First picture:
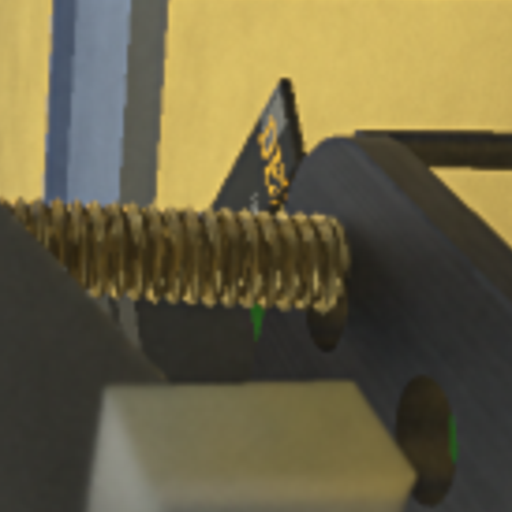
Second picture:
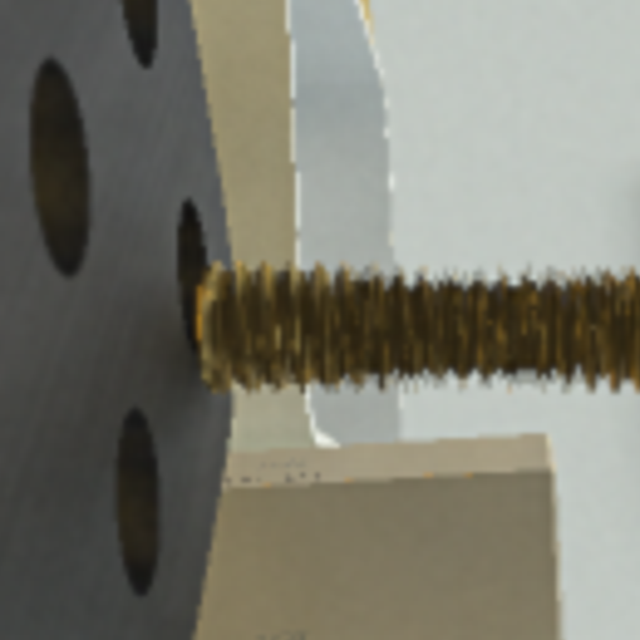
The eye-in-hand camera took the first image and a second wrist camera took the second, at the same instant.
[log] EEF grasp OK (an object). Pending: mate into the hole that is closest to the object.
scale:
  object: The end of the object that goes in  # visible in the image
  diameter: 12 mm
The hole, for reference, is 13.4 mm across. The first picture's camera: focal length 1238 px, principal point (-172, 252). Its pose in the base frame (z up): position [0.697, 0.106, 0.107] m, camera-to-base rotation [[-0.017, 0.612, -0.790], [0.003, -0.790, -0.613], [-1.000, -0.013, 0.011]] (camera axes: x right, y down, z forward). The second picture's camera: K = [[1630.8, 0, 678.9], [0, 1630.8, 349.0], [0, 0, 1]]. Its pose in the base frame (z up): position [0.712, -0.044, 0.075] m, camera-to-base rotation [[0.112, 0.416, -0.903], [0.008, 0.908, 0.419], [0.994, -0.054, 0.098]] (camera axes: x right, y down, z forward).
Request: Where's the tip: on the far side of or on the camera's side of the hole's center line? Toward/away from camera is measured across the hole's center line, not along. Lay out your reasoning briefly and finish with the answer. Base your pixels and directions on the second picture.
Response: The second picture: tip at (208, 327), hole at (194, 276)
The first picture: tip at (330, 264), hole at (325, 298)
Let g be the gap along the axis, d the offset away from the second picture's camera, and s the offset downward in the second picture
s ≈ 4.4 mm
In the second picture it looks 0.9 mm out along the axis: 0.98 g + 0.19 d = 0.9
In the first picture it looks -4.2 mm across the axis (down is positive): -0.88 d - 0.47 s = -4.2
Solving: g = 0.4 mm, d = 2.4 mm
=> Far side

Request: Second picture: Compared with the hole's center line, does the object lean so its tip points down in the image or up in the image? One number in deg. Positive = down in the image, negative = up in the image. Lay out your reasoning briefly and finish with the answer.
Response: Tip at (208, 327)
30 mm back along its center line: (553, 329)
If it were straight, that would be at (553, 309)
The difference has a component of 20.1 px down in the image
At about 11.24 px/mm, that's 20.1 / 11.24 = 1.8 mm
Its rear end leans asin(1.8 / 30) = 3° that way, so its tip points up in the image
=> -3
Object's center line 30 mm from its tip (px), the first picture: (84, 248)
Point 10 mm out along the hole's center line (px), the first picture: (243, 297)
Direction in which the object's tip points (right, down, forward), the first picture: [1.00, 0.06, 0.03]
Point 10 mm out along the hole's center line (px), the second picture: (313, 270)
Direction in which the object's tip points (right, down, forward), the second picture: [-0.99, 0.00, -0.12]
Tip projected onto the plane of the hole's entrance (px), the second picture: (202, 327)
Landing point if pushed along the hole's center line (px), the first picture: (334, 264)

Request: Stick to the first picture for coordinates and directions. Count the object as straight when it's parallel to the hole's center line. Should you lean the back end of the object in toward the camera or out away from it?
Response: away

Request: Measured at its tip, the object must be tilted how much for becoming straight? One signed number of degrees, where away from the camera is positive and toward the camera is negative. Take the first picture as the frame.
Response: -2°
